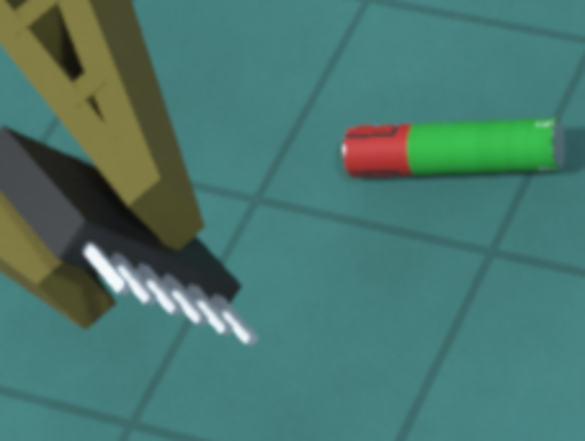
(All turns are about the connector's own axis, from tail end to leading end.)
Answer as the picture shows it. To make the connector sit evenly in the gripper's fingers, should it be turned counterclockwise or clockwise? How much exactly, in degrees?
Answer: clockwise, 17 degrees
